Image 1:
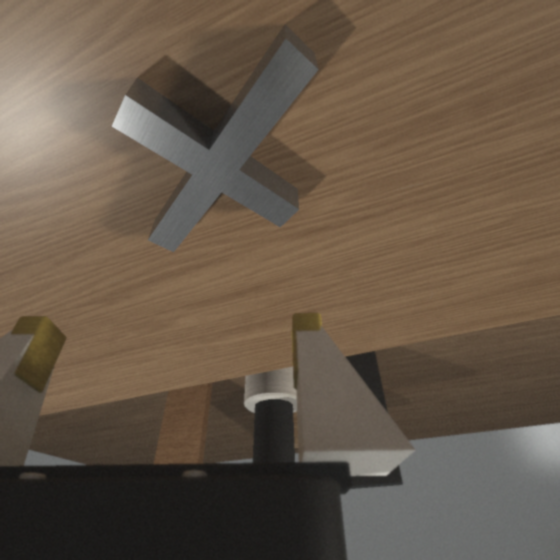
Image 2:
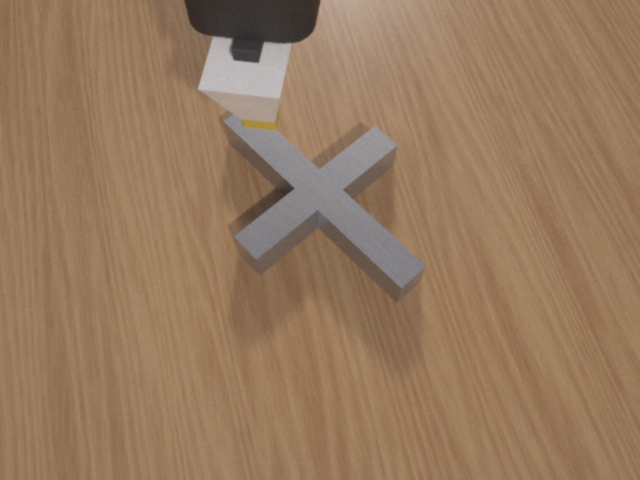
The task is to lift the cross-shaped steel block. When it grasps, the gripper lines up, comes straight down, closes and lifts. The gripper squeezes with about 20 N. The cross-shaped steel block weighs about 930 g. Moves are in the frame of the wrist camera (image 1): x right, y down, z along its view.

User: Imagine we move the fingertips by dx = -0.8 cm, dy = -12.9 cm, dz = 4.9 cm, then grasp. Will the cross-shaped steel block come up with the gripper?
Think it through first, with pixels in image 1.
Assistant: Open fingertips: (108, 45) and (272, 43)
Their height above the table: 1.2 cm
Way in: a finger hits the cross-shaped steel block at (275, 67).
Answer: No.

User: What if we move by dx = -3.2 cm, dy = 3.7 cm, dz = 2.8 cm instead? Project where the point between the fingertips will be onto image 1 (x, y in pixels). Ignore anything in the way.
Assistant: (119, 403)

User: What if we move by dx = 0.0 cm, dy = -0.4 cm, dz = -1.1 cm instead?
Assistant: (164, 316)

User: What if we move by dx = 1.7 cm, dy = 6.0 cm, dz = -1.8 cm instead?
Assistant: (215, 542)

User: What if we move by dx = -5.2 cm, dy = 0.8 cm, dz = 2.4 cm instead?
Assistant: (65, 337)
